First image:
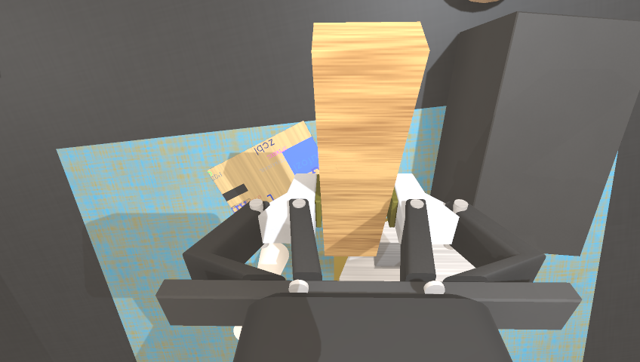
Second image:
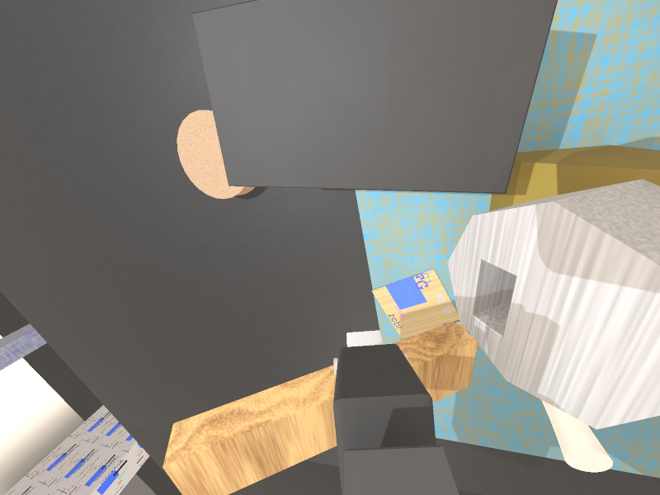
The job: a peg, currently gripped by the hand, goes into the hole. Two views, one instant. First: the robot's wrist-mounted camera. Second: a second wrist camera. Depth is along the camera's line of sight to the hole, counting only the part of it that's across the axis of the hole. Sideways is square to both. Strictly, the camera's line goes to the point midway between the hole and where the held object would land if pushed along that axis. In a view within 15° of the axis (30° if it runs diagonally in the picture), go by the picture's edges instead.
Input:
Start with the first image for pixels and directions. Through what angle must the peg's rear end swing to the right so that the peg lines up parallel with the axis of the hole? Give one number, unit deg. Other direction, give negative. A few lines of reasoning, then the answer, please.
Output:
Tip at [349, 244]
50 mm back along its center line: [354, 190]
If it were straight, that would be at [354, 190]
The difference has a component of 0.0 px to the left
At about 2.52 px/mm, that's 0.0 / 2.52 = 0.0 mm
Its rear end leans asin(0.0 / 50) = 0° that way
=> 0
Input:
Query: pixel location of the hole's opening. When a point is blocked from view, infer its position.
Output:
[399, 254]
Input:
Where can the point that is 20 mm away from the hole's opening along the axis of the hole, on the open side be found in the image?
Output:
[406, 238]
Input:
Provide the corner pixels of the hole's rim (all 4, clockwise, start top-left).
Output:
[372, 242], [423, 242], [428, 268], [374, 267]
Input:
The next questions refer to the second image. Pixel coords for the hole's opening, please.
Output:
[491, 298]
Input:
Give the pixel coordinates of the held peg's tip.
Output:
[461, 353]
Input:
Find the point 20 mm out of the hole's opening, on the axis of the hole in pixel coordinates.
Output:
[450, 312]
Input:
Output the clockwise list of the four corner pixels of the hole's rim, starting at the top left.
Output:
[480, 259], [515, 276], [501, 337], [471, 314]
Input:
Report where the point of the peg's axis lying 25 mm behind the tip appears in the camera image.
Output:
[413, 373]
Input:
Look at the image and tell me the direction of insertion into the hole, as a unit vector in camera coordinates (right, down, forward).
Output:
[0.94, -0.23, 0.24]
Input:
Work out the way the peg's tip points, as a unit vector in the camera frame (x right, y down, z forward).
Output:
[0.94, -0.23, 0.24]
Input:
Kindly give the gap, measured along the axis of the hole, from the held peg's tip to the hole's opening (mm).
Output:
9.6
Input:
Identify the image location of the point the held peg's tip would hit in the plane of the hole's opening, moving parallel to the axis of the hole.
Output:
[479, 346]
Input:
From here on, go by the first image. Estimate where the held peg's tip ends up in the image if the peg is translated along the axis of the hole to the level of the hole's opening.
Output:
[349, 252]
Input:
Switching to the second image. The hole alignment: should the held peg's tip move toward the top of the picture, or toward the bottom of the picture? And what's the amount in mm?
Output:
15.5 mm up
